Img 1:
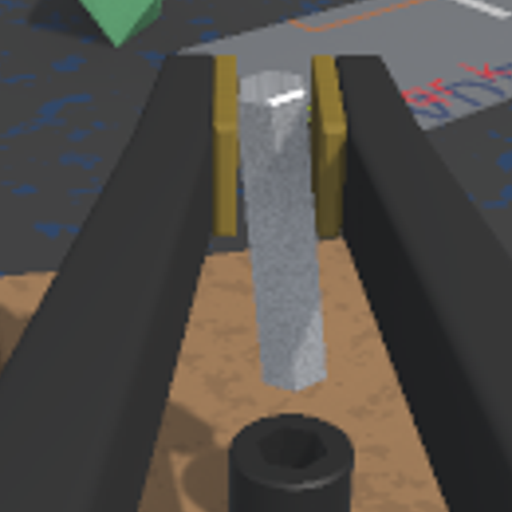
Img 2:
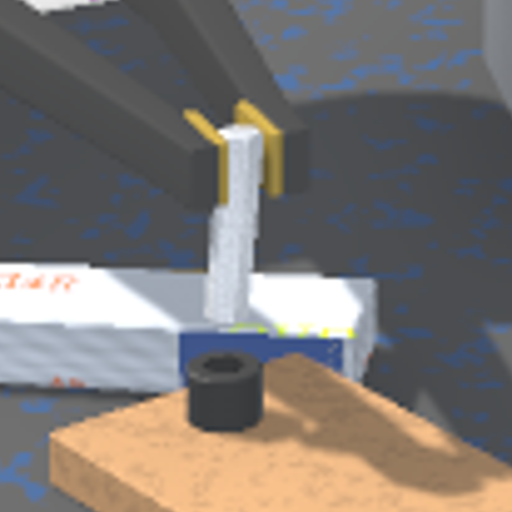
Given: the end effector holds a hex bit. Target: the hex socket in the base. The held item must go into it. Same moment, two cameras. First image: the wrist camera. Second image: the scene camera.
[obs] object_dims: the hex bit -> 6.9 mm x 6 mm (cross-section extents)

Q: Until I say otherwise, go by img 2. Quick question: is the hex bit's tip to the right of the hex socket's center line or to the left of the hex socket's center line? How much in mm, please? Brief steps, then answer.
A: Leading end at [225, 318], hex socket at [223, 364]
Gap along the axis ≈ 8.5 mm
Pushed straight in, it lands at [226, 366]
Its miss has a component of 2.2 px right
Scale that way ≈ 6.32 px/mm
Offset = 2.2 / 6.32 = 0.3 mm
Final answer: 0.3 mm right
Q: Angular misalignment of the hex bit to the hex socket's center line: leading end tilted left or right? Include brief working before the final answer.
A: Leading end at [225, 318]
30 mm back along its center line: [241, 137]
If it were straight, that would be at [224, 141]
The difference has a component of 16.7 px right
At about 6.54 px/mm, that's 16.7 / 6.54 = 2.6 mm
Its top leans asin(2.6 / 30) = 5° that way, so its leading end points left
Final answer: Left
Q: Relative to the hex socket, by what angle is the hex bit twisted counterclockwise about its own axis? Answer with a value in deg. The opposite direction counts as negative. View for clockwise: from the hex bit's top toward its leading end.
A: -15
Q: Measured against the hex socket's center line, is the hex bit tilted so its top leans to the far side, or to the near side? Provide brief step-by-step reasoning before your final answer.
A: Leading end at [225, 318]
30 mm back along its center line: [241, 137]
If it were straight, that would be at [224, 141]
The difference has a component of 4.3 px to the far side
At about 2.41 px/mm, that's 4.3 / 2.41 = 1.8 mm
Its top leans asin(1.8 / 30) = 3° that way, so its leading end points to the near side
Final answer: Far side
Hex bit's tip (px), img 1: [294, 373]
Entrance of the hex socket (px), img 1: [292, 447]
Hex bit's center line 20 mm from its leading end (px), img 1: [279, 195]
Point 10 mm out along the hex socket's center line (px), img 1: [295, 366]
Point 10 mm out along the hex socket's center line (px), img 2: [223, 307]
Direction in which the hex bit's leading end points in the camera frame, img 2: [0.02, 0.87, 0.48]
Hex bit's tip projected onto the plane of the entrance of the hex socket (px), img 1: [291, 442]
